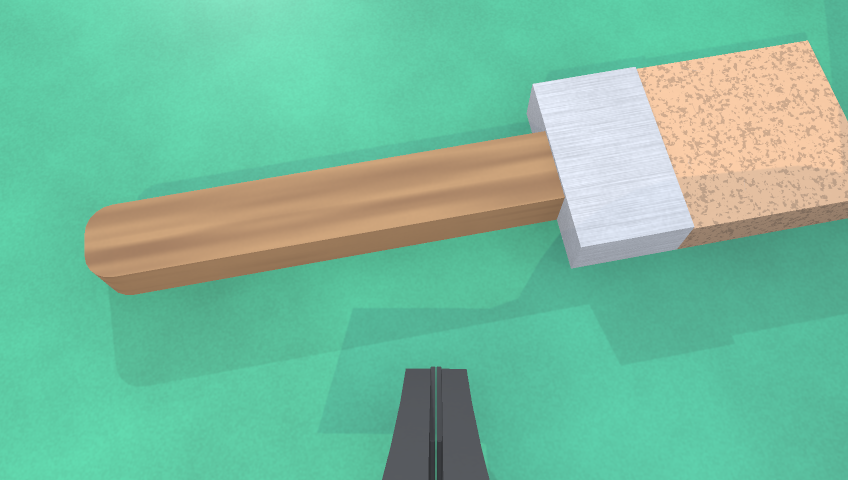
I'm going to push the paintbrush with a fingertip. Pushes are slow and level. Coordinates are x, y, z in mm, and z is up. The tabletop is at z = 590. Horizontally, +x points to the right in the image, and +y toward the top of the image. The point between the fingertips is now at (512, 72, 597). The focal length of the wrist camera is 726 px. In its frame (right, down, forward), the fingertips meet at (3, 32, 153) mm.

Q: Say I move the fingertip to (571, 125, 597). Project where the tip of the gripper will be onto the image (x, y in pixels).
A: (679, 168)

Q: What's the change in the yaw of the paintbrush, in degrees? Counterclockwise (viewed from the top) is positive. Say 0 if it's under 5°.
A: 16

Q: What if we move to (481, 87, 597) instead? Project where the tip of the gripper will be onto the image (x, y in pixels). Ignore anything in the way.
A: (292, 323)
